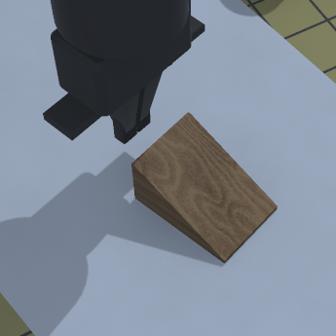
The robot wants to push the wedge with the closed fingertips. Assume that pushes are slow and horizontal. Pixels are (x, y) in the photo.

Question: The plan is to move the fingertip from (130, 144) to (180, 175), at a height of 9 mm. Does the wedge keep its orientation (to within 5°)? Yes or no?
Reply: Yes
